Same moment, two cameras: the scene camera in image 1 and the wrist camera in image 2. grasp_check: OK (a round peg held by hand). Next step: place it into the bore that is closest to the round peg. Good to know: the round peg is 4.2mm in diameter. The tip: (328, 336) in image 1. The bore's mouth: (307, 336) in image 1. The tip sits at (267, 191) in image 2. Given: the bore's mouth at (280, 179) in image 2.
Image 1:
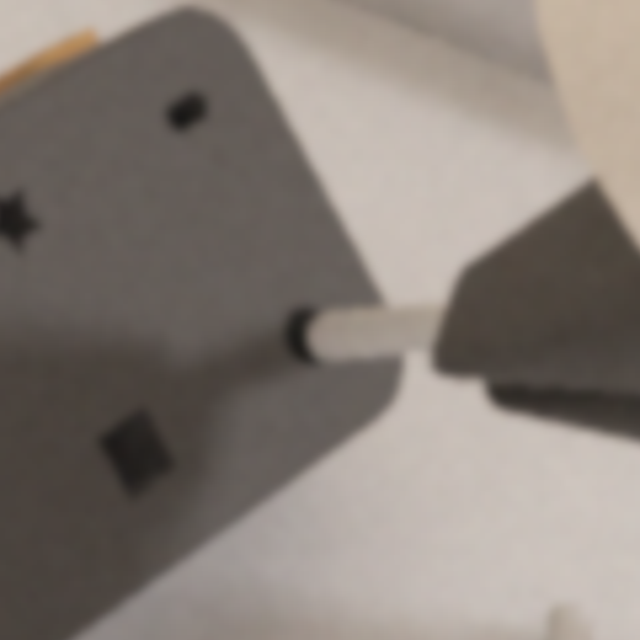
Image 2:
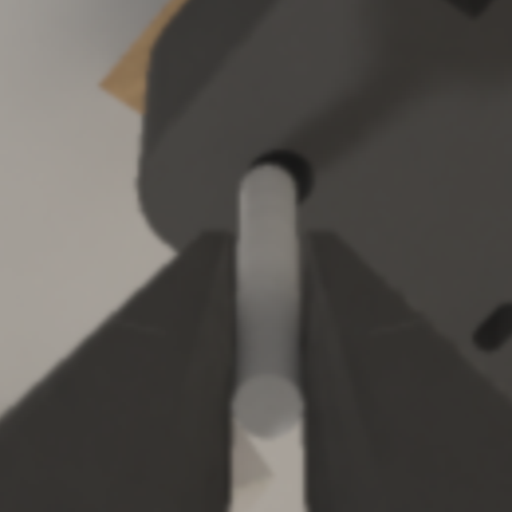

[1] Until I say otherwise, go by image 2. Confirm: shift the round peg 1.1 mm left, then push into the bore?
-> Not yet. That move goes the wrong way. Swing the round peg's back end 10° away from the camera, pivoting on its tip. Shift the round peg 1.1 mm right. Then push it straight in.
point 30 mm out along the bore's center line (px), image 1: (524, 258)
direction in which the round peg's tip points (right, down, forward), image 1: [-0.57, 0.14, 0.81]
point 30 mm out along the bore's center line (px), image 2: (292, 426)
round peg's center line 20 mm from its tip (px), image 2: (267, 303)
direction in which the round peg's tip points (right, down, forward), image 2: [0.00, -0.18, 0.98]
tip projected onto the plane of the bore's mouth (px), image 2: (267, 179)
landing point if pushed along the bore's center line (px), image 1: (316, 341)
